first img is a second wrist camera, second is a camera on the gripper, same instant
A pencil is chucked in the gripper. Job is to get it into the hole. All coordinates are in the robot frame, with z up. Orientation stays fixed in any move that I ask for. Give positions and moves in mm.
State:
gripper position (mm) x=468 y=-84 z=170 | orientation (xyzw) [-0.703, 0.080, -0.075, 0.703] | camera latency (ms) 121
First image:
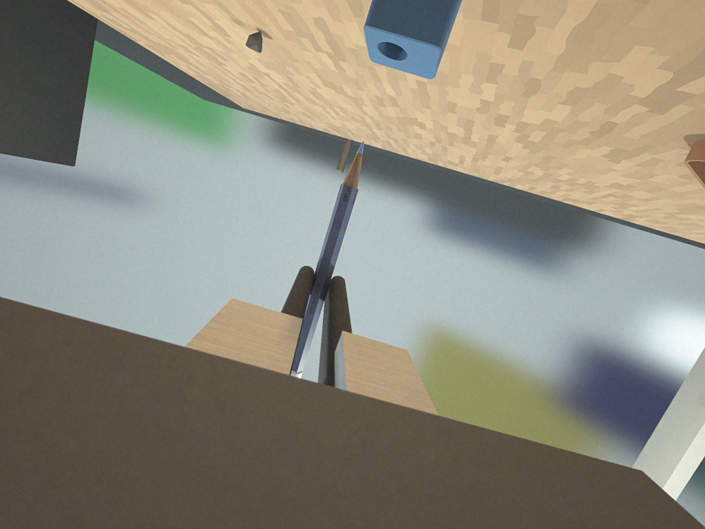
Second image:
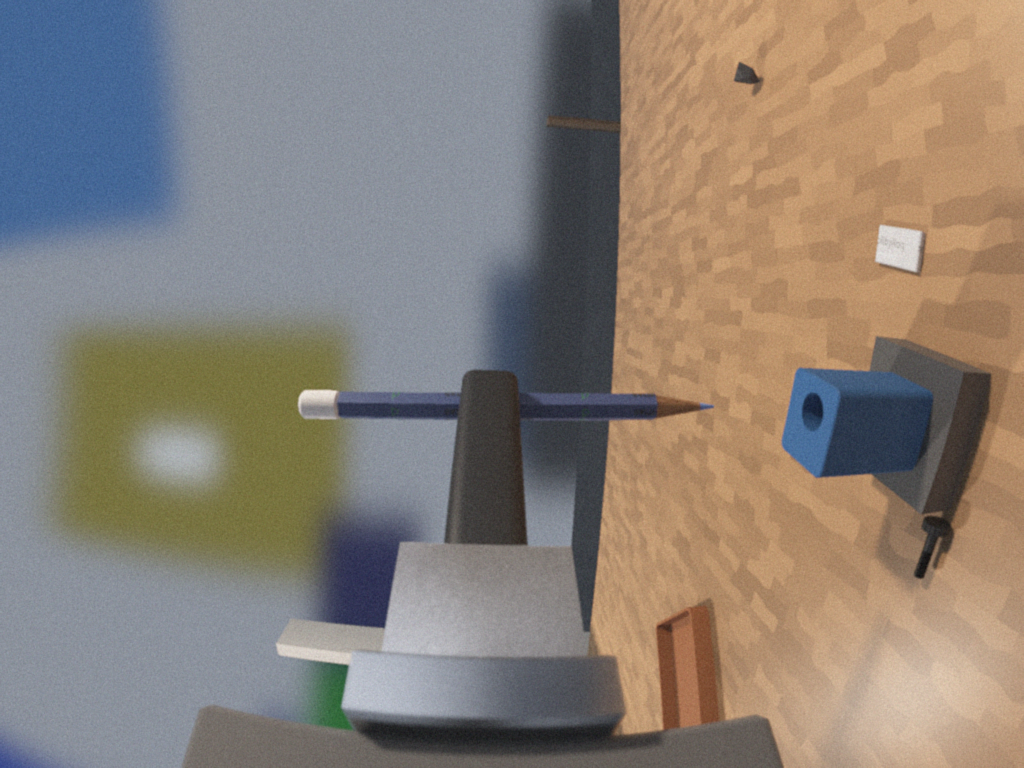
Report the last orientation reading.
[-0.703, 0.080, -0.075, 0.703]
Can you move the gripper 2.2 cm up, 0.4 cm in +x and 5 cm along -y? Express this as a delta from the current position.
x=4 y=-50 z=22
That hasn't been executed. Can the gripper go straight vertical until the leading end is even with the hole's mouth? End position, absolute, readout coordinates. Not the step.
x=468 y=-84 z=133
